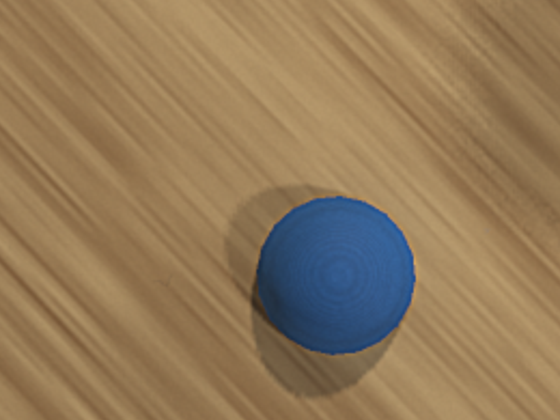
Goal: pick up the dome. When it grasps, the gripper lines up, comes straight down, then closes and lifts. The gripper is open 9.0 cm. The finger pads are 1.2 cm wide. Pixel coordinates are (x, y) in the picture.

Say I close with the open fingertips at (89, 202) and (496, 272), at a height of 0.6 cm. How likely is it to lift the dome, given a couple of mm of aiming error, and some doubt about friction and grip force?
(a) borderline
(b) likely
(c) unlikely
a
